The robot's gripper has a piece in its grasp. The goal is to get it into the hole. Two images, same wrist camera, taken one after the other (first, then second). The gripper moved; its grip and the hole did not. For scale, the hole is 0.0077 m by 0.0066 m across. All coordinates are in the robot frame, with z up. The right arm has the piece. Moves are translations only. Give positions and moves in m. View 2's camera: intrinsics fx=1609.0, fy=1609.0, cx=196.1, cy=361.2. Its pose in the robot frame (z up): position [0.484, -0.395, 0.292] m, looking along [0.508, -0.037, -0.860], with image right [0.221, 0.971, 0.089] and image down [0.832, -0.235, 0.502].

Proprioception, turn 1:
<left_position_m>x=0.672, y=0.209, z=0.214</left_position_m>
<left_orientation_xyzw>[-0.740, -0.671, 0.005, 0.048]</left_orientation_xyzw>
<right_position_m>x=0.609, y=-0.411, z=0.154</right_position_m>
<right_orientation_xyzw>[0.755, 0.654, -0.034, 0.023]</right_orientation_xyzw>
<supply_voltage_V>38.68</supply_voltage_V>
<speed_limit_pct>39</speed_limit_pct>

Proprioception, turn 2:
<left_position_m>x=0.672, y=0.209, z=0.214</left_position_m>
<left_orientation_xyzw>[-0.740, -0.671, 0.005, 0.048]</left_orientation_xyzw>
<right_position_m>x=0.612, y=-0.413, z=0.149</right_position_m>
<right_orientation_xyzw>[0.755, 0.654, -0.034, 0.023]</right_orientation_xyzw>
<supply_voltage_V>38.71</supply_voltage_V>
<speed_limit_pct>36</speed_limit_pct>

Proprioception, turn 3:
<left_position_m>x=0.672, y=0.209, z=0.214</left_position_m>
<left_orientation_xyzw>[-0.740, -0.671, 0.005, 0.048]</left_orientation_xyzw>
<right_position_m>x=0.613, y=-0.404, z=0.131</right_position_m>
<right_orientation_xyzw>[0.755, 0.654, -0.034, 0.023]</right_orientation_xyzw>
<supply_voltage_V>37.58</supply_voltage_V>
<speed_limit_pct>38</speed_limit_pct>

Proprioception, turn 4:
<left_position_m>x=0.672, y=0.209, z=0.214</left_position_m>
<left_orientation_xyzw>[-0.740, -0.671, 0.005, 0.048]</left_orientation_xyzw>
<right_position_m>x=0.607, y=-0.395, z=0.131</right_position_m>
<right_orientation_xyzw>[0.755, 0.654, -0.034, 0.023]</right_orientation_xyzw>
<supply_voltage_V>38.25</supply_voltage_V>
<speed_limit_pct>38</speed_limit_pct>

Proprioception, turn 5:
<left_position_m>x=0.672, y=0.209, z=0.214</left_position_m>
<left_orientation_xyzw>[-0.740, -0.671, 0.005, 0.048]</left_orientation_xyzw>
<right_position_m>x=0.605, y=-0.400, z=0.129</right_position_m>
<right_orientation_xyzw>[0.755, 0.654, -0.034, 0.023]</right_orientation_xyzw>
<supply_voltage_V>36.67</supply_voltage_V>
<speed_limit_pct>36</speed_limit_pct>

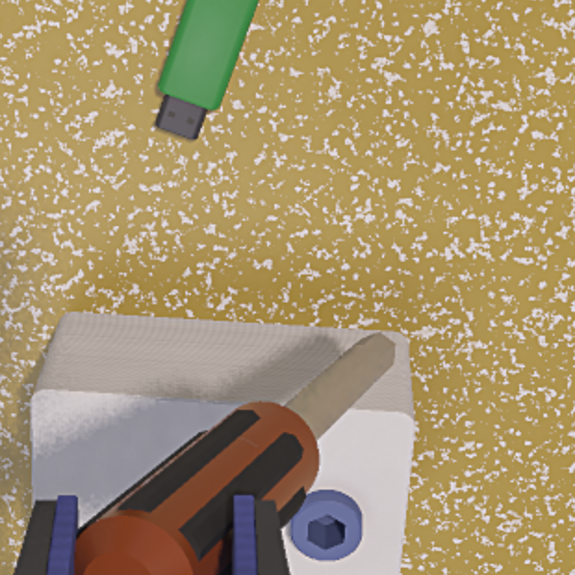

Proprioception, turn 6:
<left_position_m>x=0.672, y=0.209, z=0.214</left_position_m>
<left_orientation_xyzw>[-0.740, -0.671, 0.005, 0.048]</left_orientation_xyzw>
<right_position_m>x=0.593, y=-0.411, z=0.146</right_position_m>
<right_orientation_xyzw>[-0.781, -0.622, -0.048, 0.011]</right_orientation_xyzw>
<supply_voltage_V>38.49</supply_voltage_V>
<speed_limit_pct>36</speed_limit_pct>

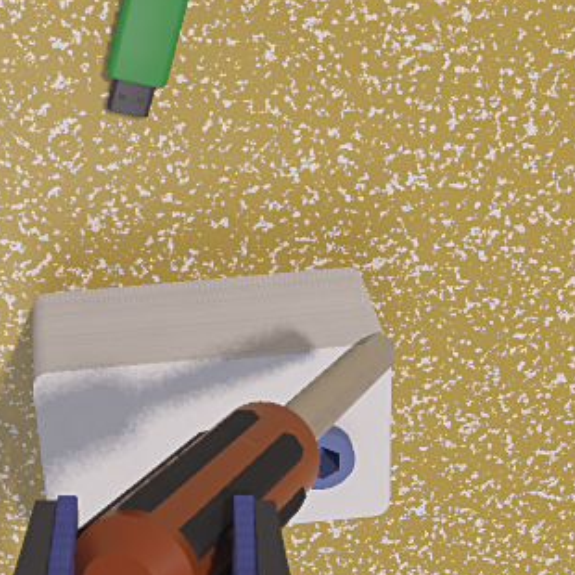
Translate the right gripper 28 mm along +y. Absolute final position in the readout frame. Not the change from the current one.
x=0.593, y=-0.383, z=0.146
